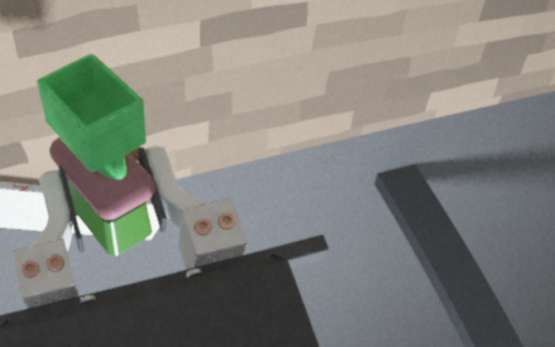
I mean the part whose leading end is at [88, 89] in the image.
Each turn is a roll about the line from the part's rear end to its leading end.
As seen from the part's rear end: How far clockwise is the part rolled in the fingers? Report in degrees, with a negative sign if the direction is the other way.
+19

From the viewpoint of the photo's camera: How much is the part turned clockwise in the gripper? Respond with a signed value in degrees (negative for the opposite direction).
-19
